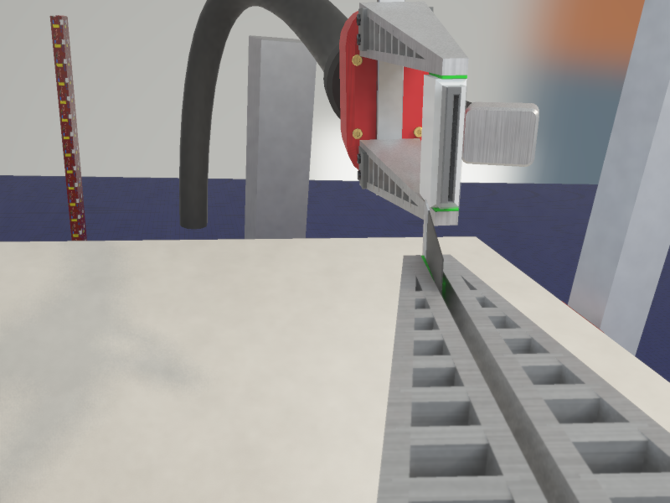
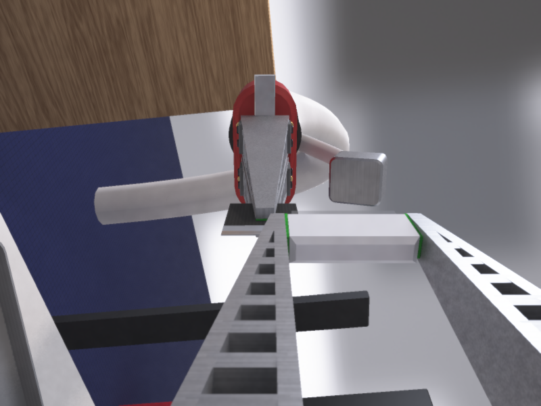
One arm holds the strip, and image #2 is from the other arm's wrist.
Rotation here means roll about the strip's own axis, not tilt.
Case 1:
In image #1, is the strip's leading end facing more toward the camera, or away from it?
Away
